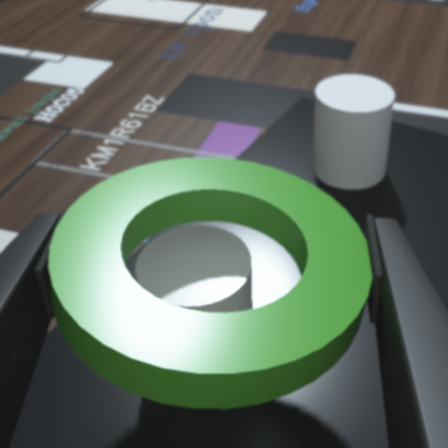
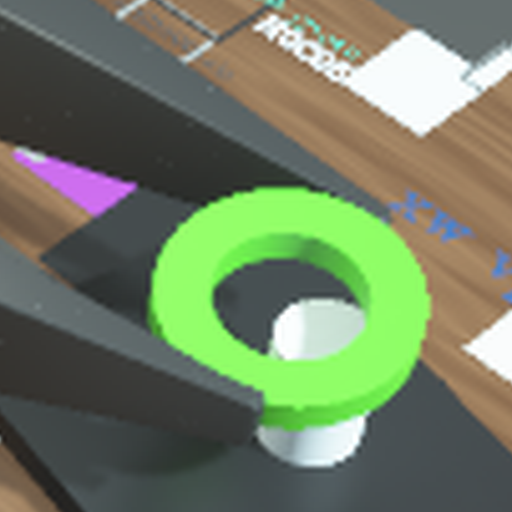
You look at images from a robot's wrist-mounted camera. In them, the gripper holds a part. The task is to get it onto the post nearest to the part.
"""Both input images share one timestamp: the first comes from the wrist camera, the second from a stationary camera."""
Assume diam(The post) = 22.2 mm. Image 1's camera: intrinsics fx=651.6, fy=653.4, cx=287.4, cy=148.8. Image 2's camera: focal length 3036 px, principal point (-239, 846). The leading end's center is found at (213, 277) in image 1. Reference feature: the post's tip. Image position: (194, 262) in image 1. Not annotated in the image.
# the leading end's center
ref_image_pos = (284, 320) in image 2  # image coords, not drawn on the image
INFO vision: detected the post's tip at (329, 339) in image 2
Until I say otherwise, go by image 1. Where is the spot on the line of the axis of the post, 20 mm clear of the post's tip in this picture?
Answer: (187, 178)
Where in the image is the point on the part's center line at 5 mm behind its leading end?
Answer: (215, 256)
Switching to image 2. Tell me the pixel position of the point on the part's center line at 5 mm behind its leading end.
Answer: (288, 305)
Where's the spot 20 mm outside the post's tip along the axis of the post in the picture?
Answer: (347, 267)
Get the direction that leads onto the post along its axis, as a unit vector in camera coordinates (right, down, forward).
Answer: [-0.03, 0.56, 0.83]
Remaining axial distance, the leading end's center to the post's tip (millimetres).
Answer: 4.5 mm
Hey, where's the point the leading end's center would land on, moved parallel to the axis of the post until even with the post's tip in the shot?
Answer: (281, 336)
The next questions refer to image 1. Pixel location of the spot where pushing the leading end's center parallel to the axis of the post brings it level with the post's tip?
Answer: (214, 295)
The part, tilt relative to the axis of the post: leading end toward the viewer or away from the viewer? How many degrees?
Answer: 0°
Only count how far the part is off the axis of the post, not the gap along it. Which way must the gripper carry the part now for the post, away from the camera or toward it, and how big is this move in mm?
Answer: Away from the camera, 9.2 mm.
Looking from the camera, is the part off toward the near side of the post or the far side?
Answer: Near side
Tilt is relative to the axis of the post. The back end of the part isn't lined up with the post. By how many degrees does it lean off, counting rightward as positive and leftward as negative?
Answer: +6°
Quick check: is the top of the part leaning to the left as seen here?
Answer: No.
